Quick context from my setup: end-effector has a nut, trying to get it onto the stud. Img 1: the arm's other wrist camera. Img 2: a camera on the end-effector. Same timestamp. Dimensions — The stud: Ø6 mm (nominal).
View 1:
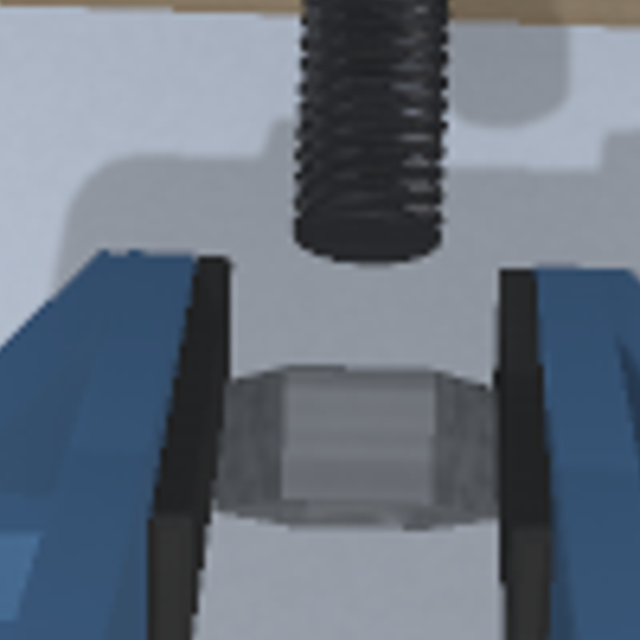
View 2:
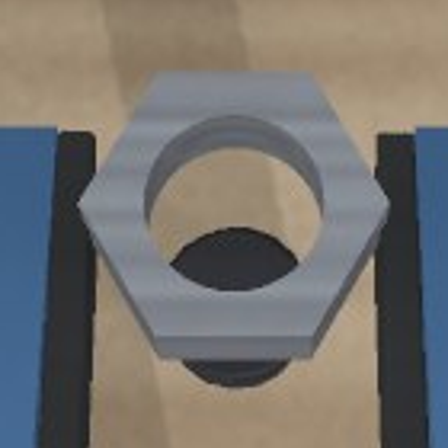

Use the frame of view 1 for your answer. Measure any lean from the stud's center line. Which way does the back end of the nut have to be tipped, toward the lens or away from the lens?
Toward the lens

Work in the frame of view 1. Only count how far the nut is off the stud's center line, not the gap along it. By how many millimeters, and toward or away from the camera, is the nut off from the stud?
2.4 mm away from the camera.

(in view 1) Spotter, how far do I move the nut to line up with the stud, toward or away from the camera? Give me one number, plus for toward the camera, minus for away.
+2.4 mm

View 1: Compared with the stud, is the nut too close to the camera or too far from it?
Too far
